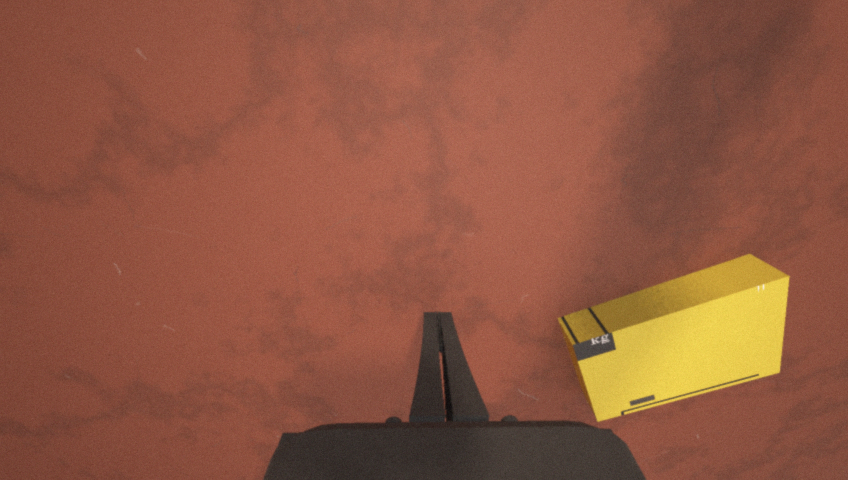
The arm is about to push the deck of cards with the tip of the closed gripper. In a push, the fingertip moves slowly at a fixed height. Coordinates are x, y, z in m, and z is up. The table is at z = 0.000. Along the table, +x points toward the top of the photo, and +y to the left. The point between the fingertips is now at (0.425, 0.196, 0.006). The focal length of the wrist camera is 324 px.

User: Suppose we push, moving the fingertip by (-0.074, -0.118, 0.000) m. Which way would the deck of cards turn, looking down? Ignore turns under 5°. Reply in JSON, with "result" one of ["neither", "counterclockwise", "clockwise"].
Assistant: {"result": "counterclockwise"}

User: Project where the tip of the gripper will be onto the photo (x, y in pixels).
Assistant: (624, 404)

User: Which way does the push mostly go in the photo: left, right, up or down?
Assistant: right

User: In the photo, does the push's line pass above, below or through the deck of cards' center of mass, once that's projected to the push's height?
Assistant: Below it
